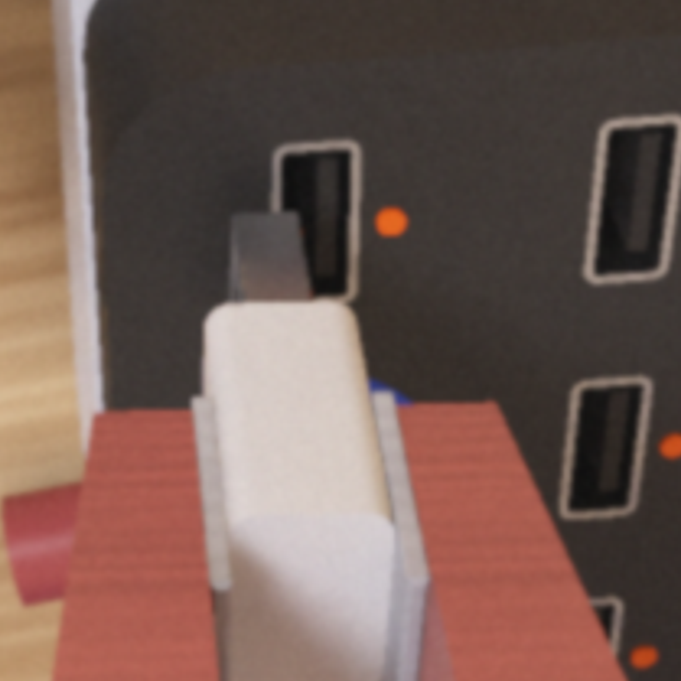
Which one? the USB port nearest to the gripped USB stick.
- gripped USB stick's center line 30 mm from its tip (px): (301,569)
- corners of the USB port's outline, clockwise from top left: (280,152), (352,146), (348,296), (280,301)
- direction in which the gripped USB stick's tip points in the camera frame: [-0.02, -0.63, 0.78]
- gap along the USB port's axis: 3.1 mm
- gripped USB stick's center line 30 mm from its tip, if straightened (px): (324,575)
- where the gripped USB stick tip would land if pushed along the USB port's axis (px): (256,259)

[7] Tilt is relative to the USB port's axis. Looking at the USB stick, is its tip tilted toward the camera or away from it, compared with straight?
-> away

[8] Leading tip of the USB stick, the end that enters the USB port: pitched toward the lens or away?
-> Away

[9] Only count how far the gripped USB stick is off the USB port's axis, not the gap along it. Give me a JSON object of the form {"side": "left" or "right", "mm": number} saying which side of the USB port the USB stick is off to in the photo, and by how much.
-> {"side": "left", "mm": 4.5}

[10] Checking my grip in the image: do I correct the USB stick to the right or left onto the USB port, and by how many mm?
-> Right, 4.5 mm

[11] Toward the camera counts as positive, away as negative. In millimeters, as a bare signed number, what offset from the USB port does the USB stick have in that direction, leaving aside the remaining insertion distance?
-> -1.6

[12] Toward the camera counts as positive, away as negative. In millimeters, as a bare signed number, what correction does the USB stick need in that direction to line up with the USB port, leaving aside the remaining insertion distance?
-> 1.6

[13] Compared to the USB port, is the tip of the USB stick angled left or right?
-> Right.

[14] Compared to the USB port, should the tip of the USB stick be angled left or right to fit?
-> Left.

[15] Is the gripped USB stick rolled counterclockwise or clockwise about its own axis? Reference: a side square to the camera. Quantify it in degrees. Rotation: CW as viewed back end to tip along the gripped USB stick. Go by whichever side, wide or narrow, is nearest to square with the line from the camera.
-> clockwise, 8 deg
